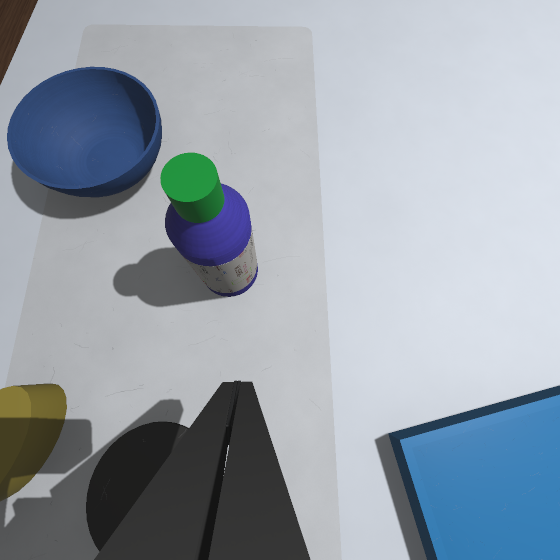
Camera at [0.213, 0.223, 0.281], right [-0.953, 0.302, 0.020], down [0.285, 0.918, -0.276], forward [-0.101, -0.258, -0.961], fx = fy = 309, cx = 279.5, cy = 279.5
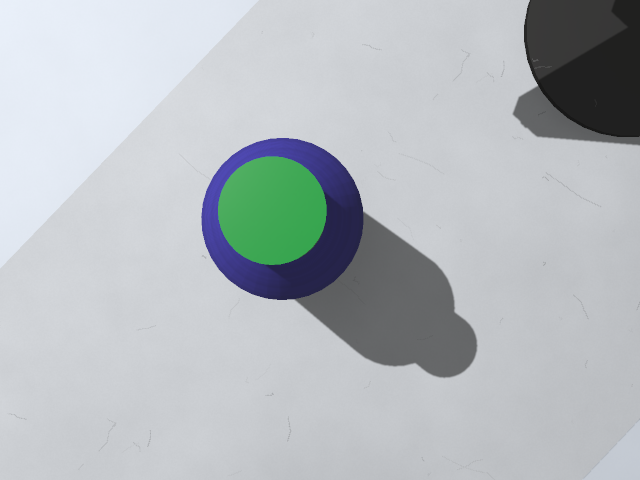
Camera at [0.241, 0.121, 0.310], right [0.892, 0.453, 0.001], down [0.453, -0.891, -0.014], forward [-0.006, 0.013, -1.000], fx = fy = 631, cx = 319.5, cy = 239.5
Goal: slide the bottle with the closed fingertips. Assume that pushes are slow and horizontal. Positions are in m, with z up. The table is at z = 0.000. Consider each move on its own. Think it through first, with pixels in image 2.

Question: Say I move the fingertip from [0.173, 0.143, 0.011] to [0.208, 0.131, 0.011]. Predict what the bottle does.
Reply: Center of mass: [288, 223]
Path: [213, 142] to [267, 198]
The push is 0.011 m up, and the edge of the base is 0.027 m past the center of mass.
Tipping takes table friction over about 2.5, and most tables have less.
Answer: It slides along, and stays upright.

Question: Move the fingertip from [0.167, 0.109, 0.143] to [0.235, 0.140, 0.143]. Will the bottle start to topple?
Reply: Center of mass: [288, 223]
Path: [52, 162] to [333, 176]
The push is 0.143 m up, and the edge of the base is 0.027 m past the center of mass.
Tipping takes table friction over about 0.2, and most tables have more.
Answer: Yes.

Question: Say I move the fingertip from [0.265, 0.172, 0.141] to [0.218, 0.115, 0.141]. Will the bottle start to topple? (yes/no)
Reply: Center of mass: [288, 223]
Path: [487, 119] to [233, 231]
The push is 0.141 m up, and the edge of the base is 0.027 m past the center of mass.
Tipping takes table friction over about 0.2, and most tables have more.
Answer: yes

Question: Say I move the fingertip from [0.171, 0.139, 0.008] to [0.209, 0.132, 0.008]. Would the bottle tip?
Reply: Center of mass: [288, 223]
Path: [207, 150] to [271, 197]
The push is 0.008 m up, and the edge of the base is 0.027 m past the center of mass.
Tipping takes table friction over about 3.4, and most tables have less.
Answer: No.

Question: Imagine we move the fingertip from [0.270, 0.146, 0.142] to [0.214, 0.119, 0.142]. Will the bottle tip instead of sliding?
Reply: Center of mass: [288, 223]
Path: [461, 214] to [227, 210]
The push is 0.142 m up, and the edge of the base is 0.027 m past the center of mass.
Tipping takes table friction over about 0.2, and most tables have more.
Answer: Yes.
